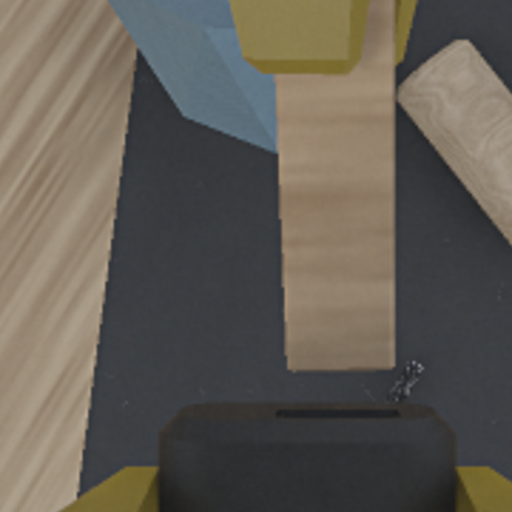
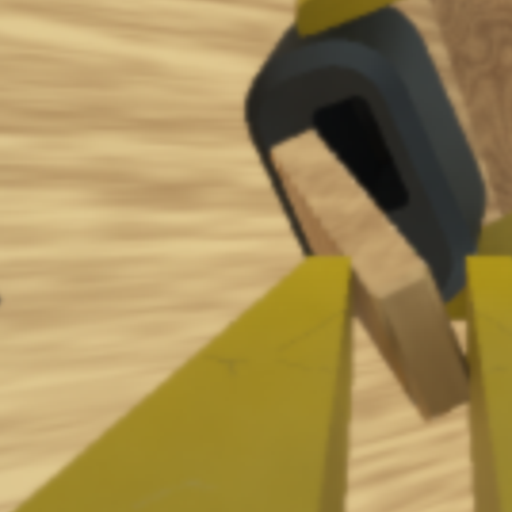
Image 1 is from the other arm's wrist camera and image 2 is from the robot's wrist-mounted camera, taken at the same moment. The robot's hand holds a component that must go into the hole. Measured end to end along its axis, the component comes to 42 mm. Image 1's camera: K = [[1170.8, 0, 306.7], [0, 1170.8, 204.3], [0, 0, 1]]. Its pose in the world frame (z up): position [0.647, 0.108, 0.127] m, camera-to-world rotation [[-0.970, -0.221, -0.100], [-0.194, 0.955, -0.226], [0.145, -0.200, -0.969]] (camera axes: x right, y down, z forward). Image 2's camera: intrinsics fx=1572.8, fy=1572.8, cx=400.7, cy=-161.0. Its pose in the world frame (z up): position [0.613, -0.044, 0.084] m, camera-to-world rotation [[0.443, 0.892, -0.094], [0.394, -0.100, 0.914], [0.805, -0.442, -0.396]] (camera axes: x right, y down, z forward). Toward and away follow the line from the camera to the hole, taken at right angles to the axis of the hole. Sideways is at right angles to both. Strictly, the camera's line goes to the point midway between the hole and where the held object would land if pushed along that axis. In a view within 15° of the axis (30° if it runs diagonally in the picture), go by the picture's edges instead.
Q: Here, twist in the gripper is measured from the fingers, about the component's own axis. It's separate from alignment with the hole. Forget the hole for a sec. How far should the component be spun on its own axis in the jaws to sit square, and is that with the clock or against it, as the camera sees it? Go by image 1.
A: 22 degrees with the clock
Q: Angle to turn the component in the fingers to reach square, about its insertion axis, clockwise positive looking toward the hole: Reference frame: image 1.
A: +22°
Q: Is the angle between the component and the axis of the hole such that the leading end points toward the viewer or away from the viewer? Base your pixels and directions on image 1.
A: away
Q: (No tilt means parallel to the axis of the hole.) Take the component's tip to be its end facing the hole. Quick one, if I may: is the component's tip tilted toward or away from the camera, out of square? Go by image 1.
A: Away
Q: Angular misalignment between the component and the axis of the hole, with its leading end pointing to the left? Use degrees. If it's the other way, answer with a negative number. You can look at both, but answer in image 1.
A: -1
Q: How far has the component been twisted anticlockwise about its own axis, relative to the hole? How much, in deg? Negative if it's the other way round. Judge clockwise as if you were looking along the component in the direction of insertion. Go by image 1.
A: -1
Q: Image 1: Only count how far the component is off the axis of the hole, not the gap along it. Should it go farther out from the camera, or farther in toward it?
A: Farther in toward the camera, 4.4 mm.
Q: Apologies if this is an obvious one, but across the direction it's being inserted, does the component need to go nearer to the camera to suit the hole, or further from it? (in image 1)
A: nearer
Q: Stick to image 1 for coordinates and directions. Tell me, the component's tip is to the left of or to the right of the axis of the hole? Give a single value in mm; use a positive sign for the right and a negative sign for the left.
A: +0.3
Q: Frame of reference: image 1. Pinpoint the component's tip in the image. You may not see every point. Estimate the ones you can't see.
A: (340, 362)
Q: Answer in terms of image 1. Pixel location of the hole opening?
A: (337, 413)
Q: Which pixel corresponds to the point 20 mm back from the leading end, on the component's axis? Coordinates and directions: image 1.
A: (336, 197)
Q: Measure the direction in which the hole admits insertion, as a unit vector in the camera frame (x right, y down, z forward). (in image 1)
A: [0.00, 1.00, -0.04]
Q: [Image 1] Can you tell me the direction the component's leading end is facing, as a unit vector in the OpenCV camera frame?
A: [0.03, 0.92, 0.39]
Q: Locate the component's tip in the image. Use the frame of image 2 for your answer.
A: (311, 188)
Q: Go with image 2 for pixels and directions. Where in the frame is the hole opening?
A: (360, 158)
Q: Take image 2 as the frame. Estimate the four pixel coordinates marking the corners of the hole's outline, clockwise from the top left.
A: (308, 111), (363, 92), (413, 204), (358, 223)
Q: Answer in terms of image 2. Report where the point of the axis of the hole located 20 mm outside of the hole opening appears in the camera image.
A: (322, 248)
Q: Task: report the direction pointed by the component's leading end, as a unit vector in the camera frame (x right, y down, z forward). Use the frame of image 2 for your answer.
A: [-0.26, -0.07, 0.96]
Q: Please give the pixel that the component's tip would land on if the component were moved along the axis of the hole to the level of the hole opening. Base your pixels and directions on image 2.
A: (321, 168)
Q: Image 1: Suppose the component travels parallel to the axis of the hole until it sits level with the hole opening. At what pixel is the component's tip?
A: (340, 407)
